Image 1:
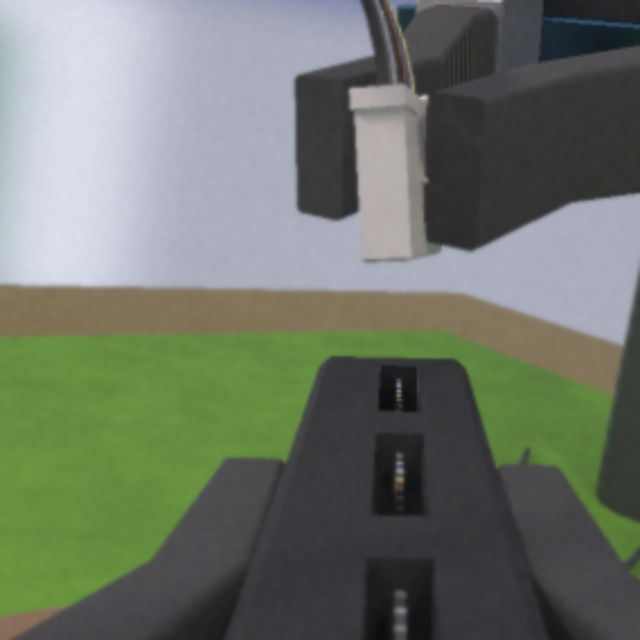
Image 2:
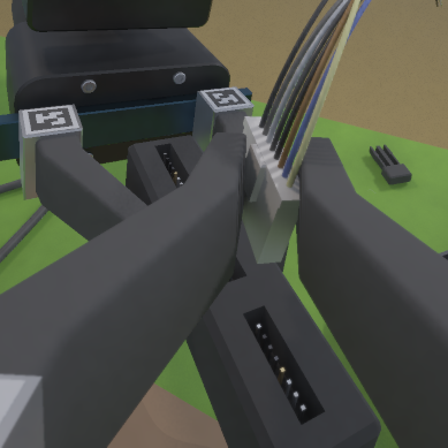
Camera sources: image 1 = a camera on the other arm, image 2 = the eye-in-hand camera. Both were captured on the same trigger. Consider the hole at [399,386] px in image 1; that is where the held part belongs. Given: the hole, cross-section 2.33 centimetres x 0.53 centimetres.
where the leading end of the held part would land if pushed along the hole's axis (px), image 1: [402, 428]
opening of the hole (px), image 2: [280, 358]
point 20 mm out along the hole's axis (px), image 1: [402, 237]
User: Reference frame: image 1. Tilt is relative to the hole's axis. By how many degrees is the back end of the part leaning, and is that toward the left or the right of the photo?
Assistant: 4°, toward the left.
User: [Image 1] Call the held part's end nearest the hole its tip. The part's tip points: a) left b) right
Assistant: b
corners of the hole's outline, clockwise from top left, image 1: [380, 365], [417, 366], [421, 412], [377, 411]
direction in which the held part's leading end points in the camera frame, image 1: [0.05, 1.00, 0.03]
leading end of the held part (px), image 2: [252, 217]
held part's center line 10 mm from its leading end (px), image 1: [401, 167]
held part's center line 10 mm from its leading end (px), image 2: [264, 181]
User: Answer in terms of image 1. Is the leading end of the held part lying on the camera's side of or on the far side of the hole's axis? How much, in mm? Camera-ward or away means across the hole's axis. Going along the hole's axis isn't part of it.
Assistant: 18.2 mm to the camera's side
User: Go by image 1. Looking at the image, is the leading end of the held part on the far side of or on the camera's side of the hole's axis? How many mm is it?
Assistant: 18.2 mm to the camera's side
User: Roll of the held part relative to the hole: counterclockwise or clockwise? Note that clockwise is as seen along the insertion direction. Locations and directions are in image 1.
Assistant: clockwise
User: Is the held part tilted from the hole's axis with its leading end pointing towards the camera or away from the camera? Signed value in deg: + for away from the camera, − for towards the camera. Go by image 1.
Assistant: -5
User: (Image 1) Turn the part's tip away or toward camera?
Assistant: away
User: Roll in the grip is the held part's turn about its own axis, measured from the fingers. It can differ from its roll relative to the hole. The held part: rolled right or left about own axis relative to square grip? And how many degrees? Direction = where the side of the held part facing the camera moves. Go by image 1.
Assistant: 21° right
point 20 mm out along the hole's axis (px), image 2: [299, 283]
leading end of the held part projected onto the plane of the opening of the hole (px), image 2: [239, 285]
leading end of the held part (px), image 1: [406, 257]
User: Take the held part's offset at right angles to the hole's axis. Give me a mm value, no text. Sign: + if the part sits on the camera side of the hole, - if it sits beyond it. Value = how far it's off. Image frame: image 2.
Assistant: -13.9
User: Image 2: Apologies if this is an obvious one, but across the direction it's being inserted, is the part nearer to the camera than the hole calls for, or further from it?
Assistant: further
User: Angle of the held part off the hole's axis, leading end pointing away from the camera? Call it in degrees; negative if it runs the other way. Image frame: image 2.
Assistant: +2
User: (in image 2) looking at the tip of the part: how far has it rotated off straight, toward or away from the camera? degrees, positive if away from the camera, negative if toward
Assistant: +2°
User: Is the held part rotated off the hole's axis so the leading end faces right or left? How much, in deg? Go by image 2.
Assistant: 6° left
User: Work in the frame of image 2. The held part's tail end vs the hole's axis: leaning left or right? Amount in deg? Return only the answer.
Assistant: 6° right
